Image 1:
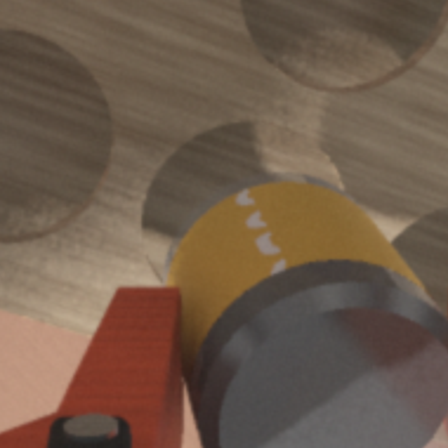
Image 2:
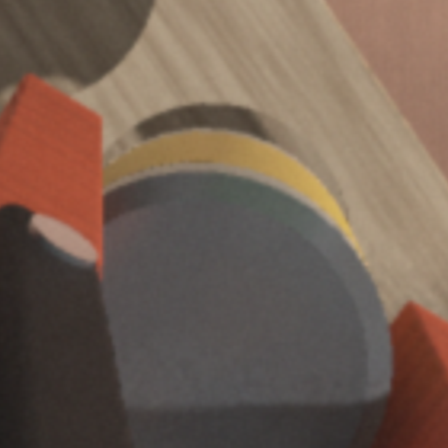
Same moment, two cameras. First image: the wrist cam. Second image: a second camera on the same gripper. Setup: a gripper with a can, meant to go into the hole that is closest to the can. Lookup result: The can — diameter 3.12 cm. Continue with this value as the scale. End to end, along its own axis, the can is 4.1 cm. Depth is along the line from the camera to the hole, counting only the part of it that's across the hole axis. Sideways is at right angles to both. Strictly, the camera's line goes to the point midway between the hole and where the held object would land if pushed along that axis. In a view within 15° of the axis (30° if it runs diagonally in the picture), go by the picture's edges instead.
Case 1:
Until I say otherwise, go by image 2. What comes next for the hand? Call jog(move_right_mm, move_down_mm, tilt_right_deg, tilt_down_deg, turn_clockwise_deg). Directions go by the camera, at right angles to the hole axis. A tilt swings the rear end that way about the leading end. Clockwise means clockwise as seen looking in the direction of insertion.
jog(0.2, -0.2, 0, 0, 0)
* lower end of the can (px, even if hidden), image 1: (271, 273)
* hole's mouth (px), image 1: (245, 222)
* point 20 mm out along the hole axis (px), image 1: (269, 272)
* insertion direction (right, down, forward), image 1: [-0.13, -0.42, 0.90]
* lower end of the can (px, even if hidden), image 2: (204, 274)
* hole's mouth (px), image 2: (209, 241)
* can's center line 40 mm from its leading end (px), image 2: (195, 363)
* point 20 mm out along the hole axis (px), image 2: (206, 270)
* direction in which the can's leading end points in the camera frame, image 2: [0.13, -0.15, 0.98]
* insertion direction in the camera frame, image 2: [0.13, -0.14, 0.98]
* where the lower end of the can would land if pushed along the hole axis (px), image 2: (208, 243)
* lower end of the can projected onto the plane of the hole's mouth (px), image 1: (245, 221)
